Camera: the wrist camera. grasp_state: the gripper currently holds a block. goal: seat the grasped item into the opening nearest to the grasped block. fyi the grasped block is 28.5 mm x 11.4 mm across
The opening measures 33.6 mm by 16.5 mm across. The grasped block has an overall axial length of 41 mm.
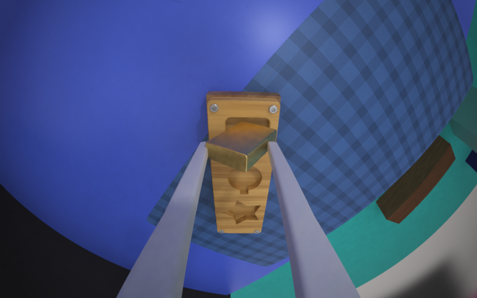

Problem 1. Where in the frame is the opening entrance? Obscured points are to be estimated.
(247, 128)

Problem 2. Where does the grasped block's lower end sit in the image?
(258, 132)

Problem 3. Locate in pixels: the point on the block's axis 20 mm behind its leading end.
(243, 142)

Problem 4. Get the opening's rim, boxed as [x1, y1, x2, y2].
[225, 118, 269, 138]

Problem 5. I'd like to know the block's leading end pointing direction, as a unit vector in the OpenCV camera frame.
[0.54, -0.41, 0.74]

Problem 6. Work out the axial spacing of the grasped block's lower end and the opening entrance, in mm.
9.5

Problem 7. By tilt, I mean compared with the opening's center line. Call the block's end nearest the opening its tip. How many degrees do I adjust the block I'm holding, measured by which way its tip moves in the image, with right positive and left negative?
-32°

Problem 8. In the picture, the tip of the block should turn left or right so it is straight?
left

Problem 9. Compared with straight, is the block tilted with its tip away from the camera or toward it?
It's tilted with its tip away from the camera.

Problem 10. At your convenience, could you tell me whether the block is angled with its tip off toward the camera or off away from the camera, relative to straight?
Away
